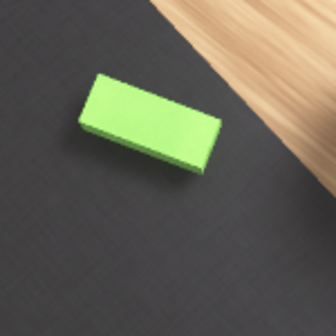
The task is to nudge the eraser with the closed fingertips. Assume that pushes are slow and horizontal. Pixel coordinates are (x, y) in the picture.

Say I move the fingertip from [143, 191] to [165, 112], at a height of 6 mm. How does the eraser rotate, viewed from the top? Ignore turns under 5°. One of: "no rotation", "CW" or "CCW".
CCW
